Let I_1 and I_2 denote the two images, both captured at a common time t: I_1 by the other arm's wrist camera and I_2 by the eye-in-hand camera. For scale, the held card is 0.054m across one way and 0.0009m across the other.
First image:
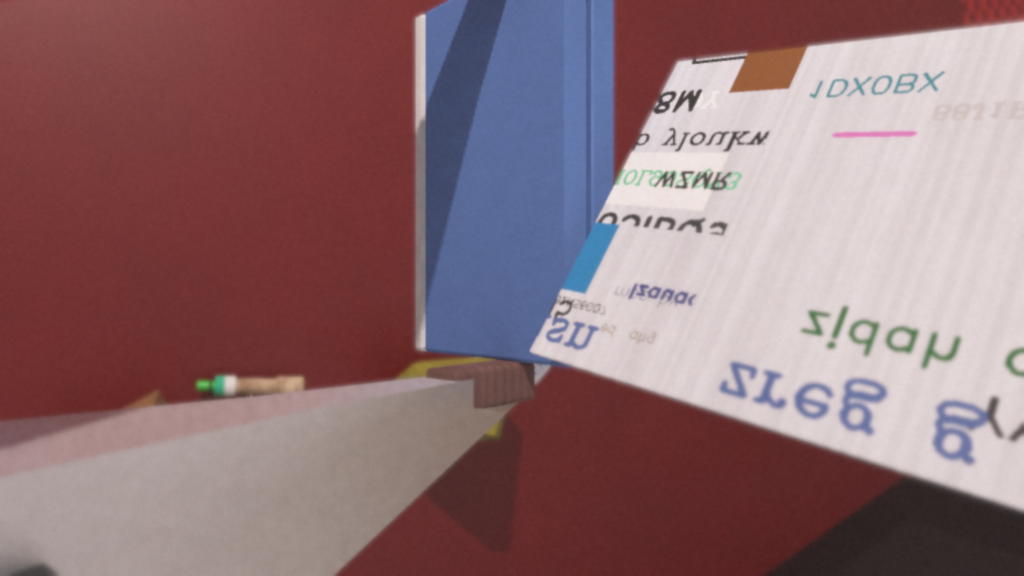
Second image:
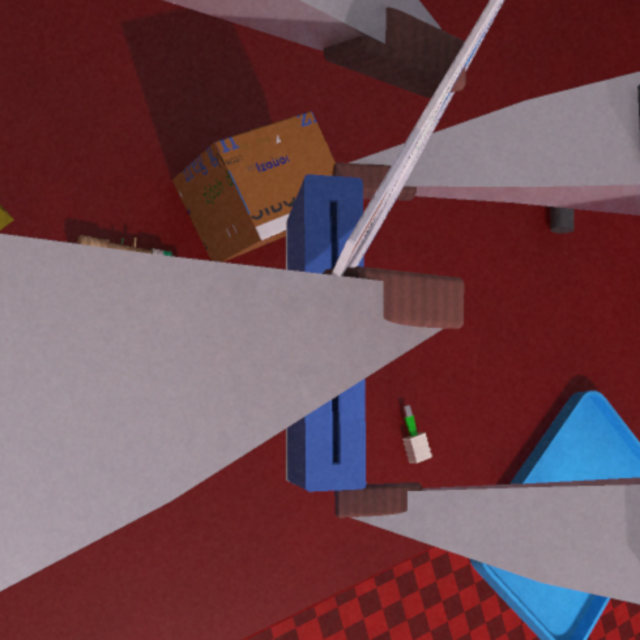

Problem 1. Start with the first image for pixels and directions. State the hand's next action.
Swing the held card's tail end 9 degrees toward the top of the picture and 2 degrees away from the viewer, pivoting on its tip. Twist it 30 degrees anticlockwise, as seen from its tail end. Move the held card 6 mm toward the top of the picture and 2 mm away from the viewer. Then guide it straight in.
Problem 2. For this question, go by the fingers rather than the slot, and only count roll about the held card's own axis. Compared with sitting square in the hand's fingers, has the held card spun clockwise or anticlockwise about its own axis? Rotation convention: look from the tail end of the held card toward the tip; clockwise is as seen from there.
clockwise
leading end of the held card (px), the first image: [609, 197]
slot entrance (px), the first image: [589, 158]
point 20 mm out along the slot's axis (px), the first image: [704, 136]
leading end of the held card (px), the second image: [338, 295]
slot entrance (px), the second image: [335, 330]
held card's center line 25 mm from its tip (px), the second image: [361, 250]
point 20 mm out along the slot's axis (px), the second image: [352, 316]
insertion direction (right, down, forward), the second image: [-0.31, 0.11, 0.95]
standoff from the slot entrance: 4 mm
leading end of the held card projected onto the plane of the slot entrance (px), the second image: [335, 298]
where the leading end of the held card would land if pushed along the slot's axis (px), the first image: [589, 200]
